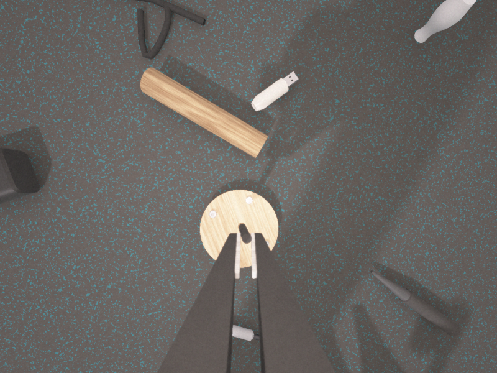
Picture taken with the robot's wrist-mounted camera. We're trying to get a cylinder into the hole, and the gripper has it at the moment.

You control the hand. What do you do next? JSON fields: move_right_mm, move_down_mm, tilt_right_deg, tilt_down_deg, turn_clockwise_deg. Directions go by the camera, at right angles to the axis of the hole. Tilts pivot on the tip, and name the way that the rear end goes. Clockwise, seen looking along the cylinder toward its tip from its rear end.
{"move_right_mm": -0.1, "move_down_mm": 3.7, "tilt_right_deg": -4, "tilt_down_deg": 0, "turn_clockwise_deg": 0}
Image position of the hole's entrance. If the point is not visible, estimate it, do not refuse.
[241, 226]
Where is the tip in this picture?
[242, 227]
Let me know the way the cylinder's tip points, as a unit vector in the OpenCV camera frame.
[-0.12, -0.02, 0.99]
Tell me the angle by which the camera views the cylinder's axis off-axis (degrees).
13
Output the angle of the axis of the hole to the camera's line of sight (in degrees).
12
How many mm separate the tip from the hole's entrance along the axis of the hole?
Can't tell exactly from nearly end-on: probably 19 to 39 mm. A look from the side would help.
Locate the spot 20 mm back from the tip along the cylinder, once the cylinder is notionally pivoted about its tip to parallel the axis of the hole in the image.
[243, 234]
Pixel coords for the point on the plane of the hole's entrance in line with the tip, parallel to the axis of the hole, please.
[241, 222]
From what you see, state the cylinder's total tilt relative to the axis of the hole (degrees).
4
